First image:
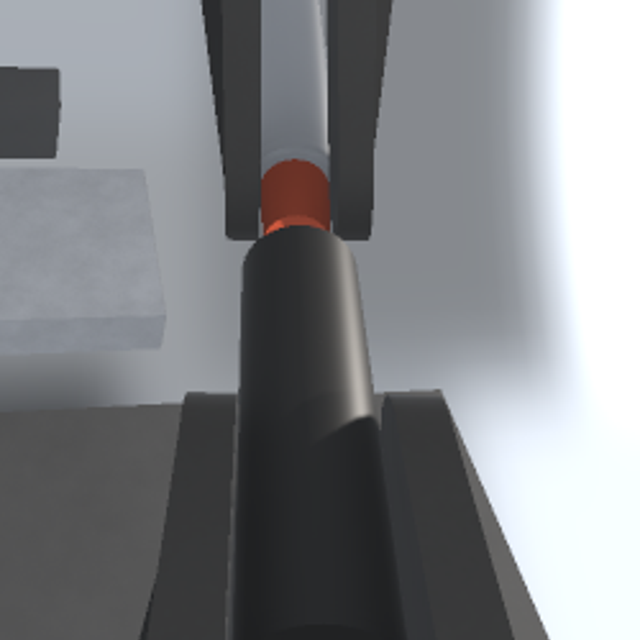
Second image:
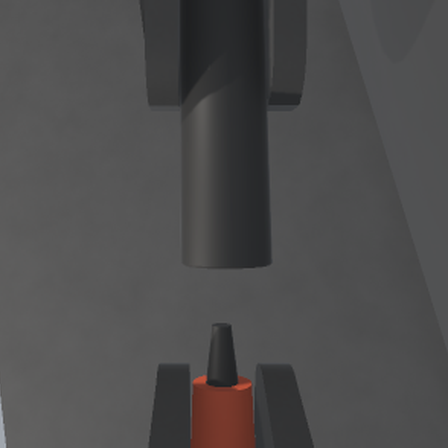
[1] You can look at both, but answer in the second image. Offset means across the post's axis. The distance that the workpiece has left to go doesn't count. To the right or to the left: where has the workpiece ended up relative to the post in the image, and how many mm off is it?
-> To the right, 0.9 mm
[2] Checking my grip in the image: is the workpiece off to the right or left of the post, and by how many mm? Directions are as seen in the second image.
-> Right, 0.9 mm
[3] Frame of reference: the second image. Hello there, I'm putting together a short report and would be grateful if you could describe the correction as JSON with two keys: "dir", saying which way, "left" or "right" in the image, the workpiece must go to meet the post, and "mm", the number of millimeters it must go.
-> {"dir": "left", "mm": 0.9}
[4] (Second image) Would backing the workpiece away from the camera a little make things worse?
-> No
